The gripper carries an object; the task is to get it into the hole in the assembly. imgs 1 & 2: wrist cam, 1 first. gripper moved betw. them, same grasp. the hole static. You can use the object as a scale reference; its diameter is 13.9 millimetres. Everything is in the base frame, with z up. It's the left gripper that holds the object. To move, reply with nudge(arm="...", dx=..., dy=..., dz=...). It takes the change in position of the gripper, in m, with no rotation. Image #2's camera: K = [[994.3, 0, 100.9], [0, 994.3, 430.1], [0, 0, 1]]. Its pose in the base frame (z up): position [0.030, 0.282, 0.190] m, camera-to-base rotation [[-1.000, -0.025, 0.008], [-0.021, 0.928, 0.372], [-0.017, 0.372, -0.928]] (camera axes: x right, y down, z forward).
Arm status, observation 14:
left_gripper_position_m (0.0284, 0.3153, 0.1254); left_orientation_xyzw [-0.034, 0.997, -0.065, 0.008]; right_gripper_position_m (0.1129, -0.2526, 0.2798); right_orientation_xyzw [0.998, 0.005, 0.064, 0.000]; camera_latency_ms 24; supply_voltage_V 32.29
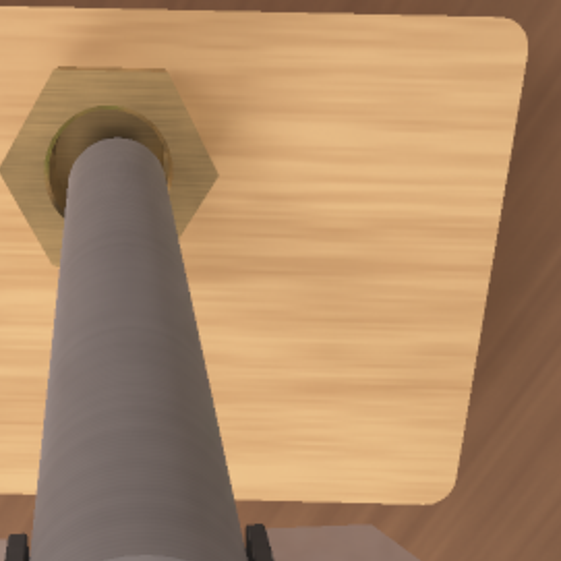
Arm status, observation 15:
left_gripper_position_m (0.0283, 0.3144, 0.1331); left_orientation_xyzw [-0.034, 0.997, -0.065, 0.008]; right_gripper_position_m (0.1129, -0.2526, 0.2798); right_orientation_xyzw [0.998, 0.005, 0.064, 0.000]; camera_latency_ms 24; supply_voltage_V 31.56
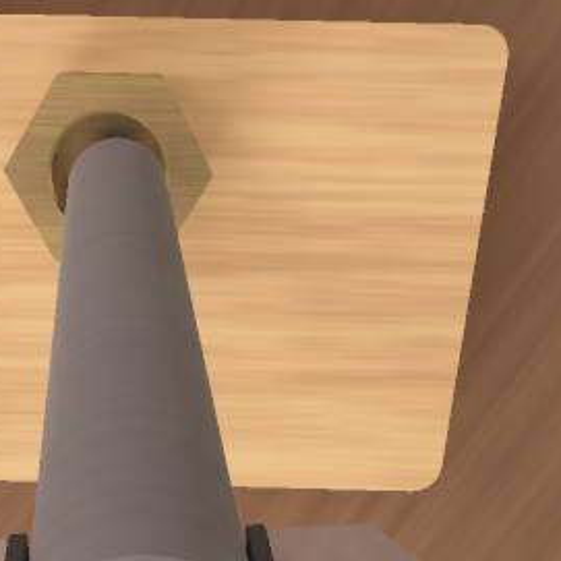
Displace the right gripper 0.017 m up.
nudge(arm="right", dx=0.0000, dy=0.0000, dz=0.0170)
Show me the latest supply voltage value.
31.56 V
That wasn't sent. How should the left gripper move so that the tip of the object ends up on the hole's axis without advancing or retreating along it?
nudge(arm="left", dx=0.0014, dy=-0.0006, dz=0.0000)
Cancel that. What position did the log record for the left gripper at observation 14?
(0.0284, 0.3153, 0.1254)
